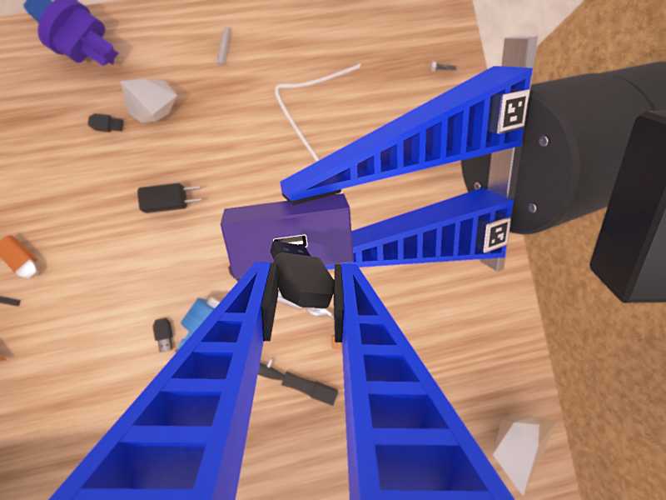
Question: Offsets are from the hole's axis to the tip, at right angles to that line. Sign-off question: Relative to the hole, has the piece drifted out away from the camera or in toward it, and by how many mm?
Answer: In toward the camera, 5 mm
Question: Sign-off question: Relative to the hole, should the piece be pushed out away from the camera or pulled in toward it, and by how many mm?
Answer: Out away from the camera, 5 mm
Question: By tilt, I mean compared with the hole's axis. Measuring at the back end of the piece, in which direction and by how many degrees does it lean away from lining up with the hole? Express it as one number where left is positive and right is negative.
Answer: -12°
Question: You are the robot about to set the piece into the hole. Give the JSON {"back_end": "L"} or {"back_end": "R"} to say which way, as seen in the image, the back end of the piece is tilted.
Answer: {"back_end": "R"}
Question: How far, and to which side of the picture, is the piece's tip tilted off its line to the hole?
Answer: 12° to the left
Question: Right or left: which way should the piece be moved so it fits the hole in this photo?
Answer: right
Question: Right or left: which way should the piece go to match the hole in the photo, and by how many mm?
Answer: Right, 1 mm
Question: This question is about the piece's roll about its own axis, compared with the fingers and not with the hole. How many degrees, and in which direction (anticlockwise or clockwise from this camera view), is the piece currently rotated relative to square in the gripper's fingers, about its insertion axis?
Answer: 17°, clockwise
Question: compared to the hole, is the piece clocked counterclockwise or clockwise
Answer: clockwise
